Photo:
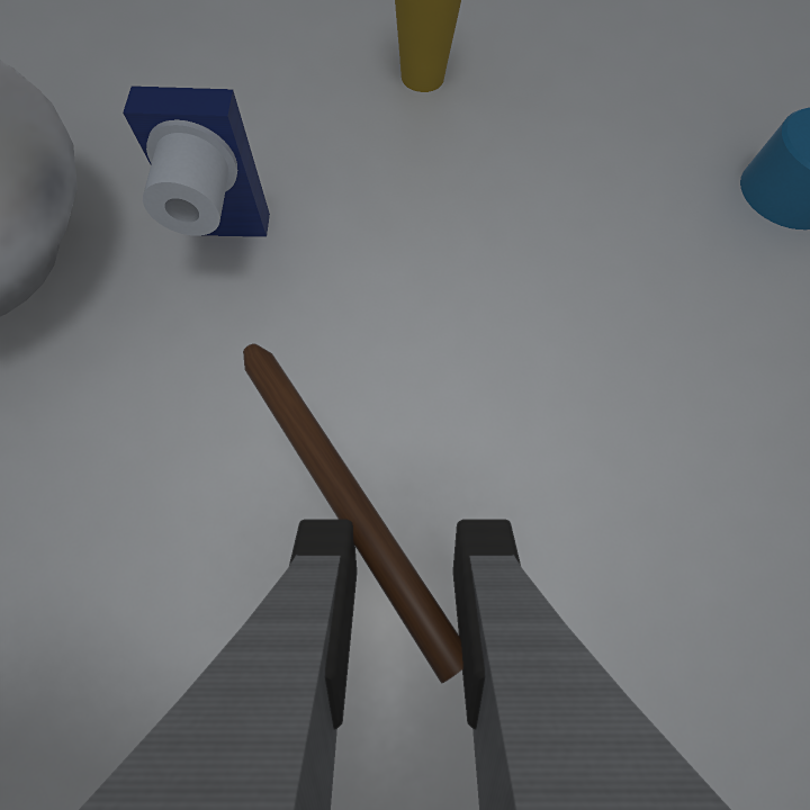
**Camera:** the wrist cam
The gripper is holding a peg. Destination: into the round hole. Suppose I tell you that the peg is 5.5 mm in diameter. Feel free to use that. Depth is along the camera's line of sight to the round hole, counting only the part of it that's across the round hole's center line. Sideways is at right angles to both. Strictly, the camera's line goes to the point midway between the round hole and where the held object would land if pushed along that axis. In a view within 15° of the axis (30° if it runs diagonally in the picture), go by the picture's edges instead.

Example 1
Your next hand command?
Swing the peg's rear end 30° left and 18° farther from the camera, pivoting on its tip. Move the peg 17.4 mm left and 23.7 mm farther from the camera. Then guide it straight in.

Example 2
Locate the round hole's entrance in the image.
(182, 210)

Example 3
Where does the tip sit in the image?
(250, 349)

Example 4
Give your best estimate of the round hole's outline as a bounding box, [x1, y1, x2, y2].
[164, 198, 199, 222]

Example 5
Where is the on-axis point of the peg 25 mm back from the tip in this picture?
(322, 460)

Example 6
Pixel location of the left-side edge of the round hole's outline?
(164, 205)

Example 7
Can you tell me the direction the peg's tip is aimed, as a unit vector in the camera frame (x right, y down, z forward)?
[-0.57, -0.75, 0.34]

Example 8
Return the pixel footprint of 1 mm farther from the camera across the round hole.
2.8

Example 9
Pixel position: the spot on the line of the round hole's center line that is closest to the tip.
(143, 382)

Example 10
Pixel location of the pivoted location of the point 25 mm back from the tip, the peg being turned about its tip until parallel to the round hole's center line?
(231, 487)
